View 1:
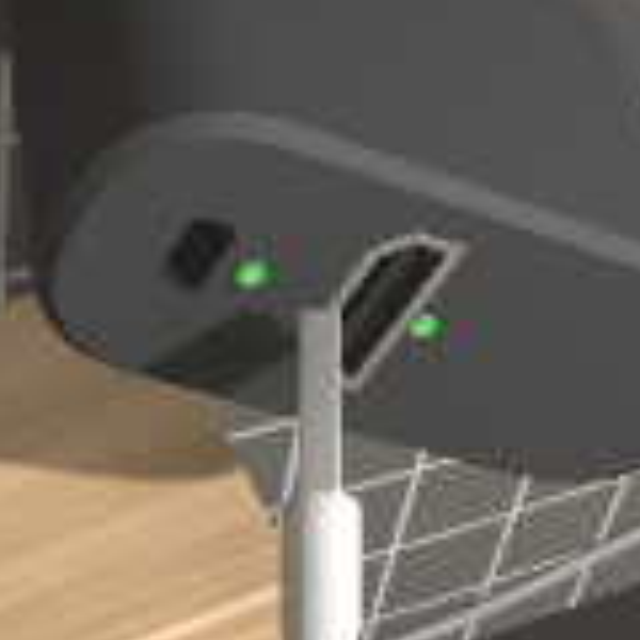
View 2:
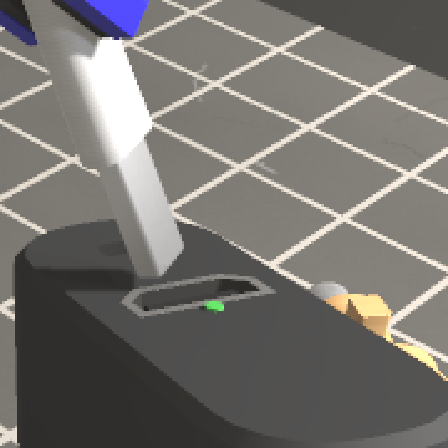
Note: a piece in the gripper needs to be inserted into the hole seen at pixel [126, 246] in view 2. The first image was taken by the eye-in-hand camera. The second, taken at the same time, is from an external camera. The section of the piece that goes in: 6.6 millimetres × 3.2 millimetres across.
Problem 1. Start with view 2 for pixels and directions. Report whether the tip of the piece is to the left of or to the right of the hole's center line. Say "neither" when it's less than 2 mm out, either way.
right
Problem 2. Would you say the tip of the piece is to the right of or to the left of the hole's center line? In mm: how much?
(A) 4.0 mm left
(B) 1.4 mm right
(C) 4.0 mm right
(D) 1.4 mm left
C
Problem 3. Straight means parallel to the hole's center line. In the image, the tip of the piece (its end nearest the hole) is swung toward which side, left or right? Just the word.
right
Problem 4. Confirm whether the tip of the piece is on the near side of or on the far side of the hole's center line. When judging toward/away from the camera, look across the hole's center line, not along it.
near side
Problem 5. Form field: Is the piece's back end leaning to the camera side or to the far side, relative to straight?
The back end leans 9.2° to the camera side.
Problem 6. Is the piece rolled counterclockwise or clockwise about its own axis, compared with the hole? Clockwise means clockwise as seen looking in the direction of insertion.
counterclockwise
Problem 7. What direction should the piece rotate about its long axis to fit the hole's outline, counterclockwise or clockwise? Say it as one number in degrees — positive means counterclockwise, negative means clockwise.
-32.2
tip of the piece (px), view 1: (320, 329)
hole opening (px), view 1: (195, 255)
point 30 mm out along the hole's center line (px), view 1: (261, 566)
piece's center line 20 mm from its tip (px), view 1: (320, 570)
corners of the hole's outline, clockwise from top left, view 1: (195, 214), (241, 228), (195, 295), (150, 282)
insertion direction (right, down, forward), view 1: [-0.19, -0.59, 0.79]
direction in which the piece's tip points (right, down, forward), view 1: [0.00, -0.80, 0.59]
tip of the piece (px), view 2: (161, 262)
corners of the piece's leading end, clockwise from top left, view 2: (162, 245), (186, 246), (159, 279), (135, 278)
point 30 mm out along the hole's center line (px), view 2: (125, 6)
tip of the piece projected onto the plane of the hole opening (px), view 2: (161, 281)
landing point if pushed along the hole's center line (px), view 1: (314, 308)
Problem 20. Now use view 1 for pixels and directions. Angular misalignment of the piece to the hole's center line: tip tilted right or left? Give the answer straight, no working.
right
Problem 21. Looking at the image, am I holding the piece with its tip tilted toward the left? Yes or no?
No
